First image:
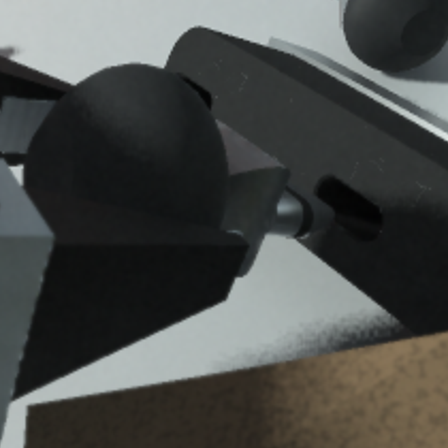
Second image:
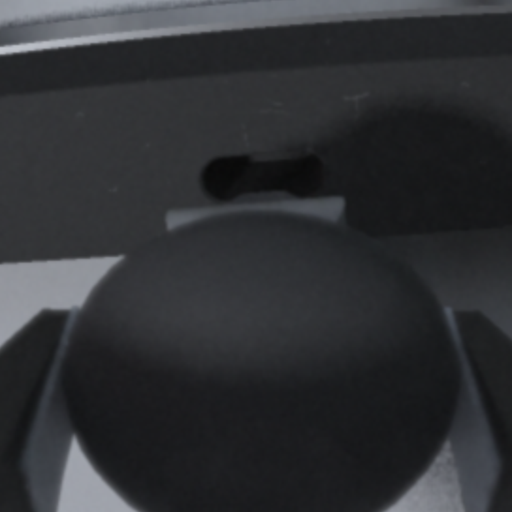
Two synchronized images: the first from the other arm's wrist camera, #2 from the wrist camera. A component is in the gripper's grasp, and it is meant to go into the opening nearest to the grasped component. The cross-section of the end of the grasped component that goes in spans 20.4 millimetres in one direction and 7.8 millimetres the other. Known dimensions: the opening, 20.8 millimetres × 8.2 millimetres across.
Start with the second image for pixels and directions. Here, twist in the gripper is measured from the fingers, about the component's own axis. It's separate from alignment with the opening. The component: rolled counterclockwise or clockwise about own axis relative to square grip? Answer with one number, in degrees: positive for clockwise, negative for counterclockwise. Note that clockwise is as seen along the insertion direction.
-5
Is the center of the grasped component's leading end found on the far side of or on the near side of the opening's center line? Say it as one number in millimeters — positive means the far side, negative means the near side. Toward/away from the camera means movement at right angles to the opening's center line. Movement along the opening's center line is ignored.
1.1
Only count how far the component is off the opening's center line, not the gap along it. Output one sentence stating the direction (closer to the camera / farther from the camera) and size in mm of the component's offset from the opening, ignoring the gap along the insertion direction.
The component is 1.1 mm farther from the camera.
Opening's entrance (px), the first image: (346, 208)
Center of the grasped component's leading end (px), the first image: (320, 209)
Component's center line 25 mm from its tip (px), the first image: (228, 196)
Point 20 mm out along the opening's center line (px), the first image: (279, 198)
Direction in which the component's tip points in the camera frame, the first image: [0.61, 0.02, 0.79]
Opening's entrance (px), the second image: (263, 177)
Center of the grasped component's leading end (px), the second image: (263, 202)
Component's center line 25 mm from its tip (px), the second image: (262, 280)
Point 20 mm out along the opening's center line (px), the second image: (263, 230)
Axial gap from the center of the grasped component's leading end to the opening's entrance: 7.6 mm
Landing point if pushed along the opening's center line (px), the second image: (263, 183)
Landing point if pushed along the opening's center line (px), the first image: (344, 212)
